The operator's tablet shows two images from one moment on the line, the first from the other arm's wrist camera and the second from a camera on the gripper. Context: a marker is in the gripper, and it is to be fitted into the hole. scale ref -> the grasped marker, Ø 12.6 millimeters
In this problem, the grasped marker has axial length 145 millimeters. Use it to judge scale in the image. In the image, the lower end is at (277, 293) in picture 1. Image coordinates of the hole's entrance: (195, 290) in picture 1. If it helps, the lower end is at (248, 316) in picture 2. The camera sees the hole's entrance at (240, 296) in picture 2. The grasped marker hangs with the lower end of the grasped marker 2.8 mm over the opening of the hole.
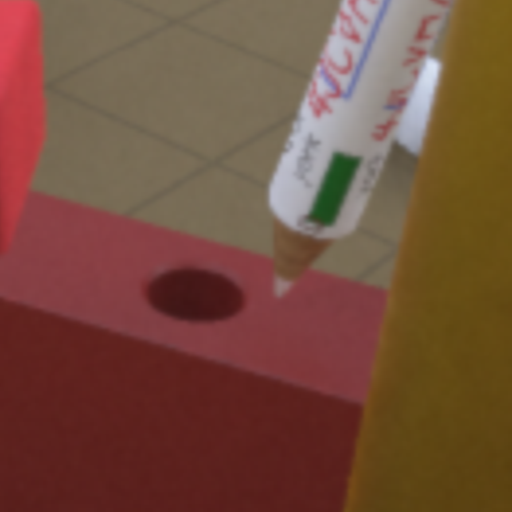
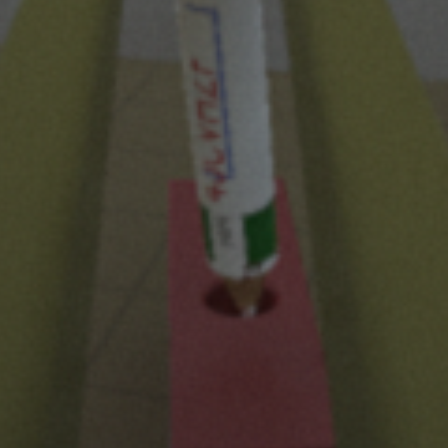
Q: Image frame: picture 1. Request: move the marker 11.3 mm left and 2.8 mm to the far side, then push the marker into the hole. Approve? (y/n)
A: No. Tilt the marker's rear end 11° left and 10° to the far side, pivoting on its lower end. Then make that move, and push it straight in.
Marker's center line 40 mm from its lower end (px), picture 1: (367, 73)
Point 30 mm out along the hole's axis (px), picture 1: (214, 102)
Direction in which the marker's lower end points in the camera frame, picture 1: [-0.30, 0.78, 0.55]
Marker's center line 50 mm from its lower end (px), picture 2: (227, 103)
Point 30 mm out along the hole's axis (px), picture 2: (242, 160)
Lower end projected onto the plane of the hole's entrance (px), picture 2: (248, 328)
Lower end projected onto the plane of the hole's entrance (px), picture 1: (275, 310)
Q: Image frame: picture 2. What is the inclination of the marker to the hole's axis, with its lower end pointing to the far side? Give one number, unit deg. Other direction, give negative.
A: 14
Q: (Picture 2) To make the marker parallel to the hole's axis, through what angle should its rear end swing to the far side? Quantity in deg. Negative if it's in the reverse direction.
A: 14
